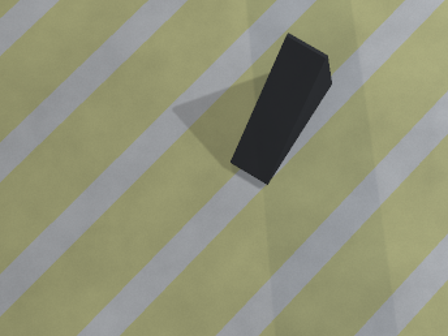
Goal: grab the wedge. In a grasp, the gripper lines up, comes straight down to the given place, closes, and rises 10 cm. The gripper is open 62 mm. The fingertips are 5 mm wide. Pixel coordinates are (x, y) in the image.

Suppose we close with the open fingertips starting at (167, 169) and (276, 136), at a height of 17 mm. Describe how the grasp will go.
A finger hits the wedge on the way in.
